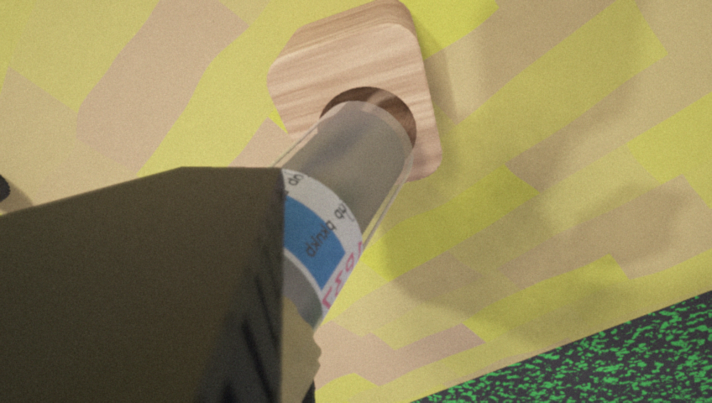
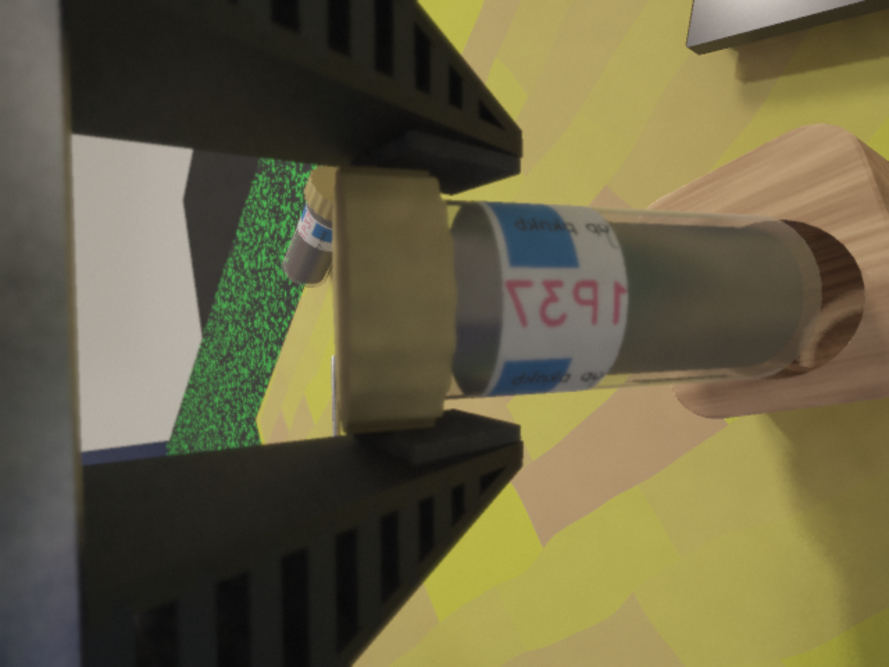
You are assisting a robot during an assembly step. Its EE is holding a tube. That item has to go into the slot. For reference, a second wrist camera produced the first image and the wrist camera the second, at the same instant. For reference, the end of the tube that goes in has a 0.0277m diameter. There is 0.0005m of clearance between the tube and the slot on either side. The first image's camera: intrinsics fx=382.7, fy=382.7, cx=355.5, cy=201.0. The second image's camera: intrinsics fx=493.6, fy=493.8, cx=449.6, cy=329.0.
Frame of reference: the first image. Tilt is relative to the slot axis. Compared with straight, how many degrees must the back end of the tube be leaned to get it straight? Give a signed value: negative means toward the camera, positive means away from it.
-3.0°

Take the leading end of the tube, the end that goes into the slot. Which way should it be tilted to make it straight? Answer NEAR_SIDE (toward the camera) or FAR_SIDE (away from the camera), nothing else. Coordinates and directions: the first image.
FAR_SIDE

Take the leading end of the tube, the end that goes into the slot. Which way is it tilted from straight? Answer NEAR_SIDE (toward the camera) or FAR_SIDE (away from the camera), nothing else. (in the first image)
NEAR_SIDE

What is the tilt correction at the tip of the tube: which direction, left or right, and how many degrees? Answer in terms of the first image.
Left, 21.0°
